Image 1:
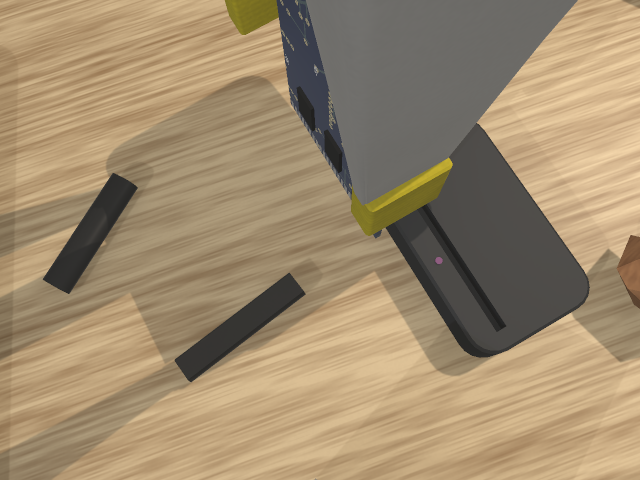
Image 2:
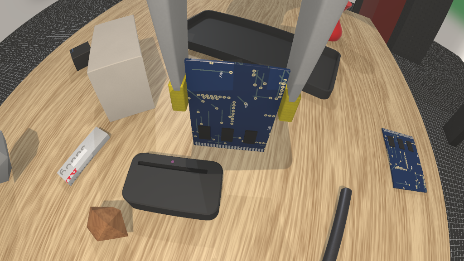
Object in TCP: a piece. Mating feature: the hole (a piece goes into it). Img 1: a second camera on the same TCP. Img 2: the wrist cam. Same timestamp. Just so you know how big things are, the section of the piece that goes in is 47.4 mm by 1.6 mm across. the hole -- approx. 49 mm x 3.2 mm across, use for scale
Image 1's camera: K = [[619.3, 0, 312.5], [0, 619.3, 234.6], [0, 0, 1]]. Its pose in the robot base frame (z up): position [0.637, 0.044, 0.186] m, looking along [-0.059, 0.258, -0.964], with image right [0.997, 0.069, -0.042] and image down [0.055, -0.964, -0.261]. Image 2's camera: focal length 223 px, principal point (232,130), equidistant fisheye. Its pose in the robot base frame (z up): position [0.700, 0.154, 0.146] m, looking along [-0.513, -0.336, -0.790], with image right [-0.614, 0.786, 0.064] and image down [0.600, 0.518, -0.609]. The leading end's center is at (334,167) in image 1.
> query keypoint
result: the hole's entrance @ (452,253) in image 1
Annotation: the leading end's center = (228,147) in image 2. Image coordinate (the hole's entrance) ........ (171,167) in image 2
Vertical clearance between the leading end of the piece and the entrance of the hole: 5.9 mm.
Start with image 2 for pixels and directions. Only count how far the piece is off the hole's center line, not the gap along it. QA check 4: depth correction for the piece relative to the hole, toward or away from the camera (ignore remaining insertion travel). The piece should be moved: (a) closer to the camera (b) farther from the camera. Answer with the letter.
a
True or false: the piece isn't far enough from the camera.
False
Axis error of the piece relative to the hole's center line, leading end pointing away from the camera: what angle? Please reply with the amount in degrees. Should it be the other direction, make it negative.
+1
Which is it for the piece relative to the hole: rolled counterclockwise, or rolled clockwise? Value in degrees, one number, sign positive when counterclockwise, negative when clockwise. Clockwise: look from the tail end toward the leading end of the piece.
0
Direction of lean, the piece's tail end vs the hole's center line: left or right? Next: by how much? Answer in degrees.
0°
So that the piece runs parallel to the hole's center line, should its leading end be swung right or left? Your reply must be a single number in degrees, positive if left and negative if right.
0
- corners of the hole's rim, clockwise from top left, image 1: (401,184), (410,179), (506,326), (496,332)
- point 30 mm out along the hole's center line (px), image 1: (474,223)
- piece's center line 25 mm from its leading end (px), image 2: (231,124)
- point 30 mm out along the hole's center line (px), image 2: (162,142)
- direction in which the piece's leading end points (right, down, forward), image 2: [-0.07, 0.60, 0.80]
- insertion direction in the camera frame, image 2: [-0.06, 0.61, 0.79]
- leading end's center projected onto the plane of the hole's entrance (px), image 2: (228,152)
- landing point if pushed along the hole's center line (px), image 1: (334,175)
